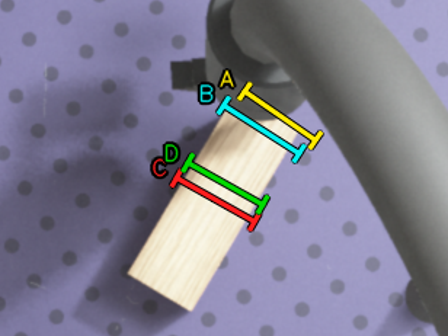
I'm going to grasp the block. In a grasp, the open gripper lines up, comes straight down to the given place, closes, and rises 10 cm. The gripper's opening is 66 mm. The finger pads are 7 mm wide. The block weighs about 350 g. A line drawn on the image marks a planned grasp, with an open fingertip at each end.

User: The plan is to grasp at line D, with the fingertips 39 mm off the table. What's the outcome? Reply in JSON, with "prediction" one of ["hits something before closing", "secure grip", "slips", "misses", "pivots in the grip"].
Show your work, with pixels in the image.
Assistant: Open fingertips: (187, 162) and (262, 204)
Way in: clear.
The fingers overlap it by 29 mm from their tips.
Width at the pads: 54 mm
Once gripped, the pads press on it head-on.
Weight: about 350 g
Center of mass: (213, 205), 19 mm horizontally from the middle of where it's gripped
The pads can hold that.
Answer: {"prediction": "secure grip"}
